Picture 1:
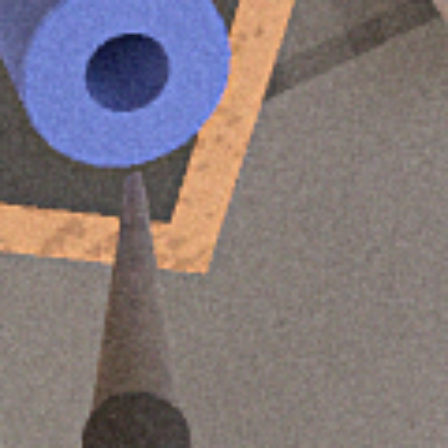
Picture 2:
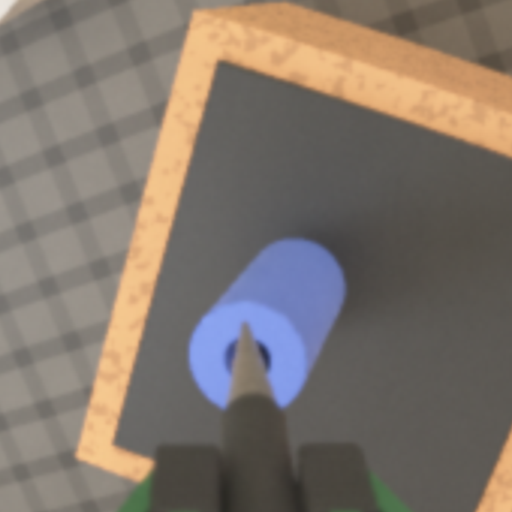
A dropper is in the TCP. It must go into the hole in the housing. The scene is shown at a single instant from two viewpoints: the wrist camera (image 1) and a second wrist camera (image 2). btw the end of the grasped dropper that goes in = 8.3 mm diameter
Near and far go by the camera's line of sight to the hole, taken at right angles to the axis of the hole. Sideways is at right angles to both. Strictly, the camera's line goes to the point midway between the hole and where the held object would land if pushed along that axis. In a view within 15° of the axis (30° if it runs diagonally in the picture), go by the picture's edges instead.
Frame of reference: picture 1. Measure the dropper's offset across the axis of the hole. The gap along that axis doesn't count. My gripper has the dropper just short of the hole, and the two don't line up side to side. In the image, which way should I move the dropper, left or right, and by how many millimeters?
Right, 4 mm

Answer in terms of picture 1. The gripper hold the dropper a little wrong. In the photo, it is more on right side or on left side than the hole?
Left side

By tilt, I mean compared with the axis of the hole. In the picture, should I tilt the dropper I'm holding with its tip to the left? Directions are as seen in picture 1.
Yes

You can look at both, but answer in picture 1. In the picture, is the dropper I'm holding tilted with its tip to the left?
No

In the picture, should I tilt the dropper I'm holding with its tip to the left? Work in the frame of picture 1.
Yes

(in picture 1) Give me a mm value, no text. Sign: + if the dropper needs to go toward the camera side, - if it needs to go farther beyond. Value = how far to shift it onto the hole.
8

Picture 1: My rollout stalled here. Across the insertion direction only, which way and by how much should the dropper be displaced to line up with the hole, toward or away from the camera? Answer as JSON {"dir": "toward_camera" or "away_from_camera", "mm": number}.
{"dir": "toward_camera", "mm": 8}
